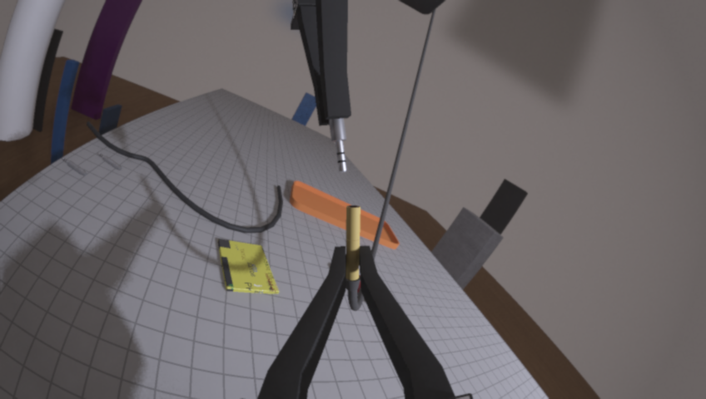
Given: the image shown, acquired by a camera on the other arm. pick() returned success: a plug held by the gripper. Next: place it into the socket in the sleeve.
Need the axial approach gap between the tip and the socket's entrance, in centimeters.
1.56

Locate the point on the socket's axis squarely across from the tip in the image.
(353, 172)

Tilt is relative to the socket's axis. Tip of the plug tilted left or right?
Right

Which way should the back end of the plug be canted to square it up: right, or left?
It should be canted right.

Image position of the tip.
(343, 172)

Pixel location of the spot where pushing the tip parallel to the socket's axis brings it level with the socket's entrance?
(342, 207)

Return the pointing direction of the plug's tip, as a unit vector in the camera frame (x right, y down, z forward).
[0.13, 0.99, 0.08]

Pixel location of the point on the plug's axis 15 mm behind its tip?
(338, 138)

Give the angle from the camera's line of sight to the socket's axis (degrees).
79

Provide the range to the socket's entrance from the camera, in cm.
11.6 cm

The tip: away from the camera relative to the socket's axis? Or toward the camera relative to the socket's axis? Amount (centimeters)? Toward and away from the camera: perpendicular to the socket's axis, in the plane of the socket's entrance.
Hard to tell from this view: somewhere between 0.40 cm toward and 0.60 cm away. I'd look again from closer, or from another side.

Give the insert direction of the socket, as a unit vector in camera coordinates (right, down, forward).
[-0.02, 0.99, 0.17]
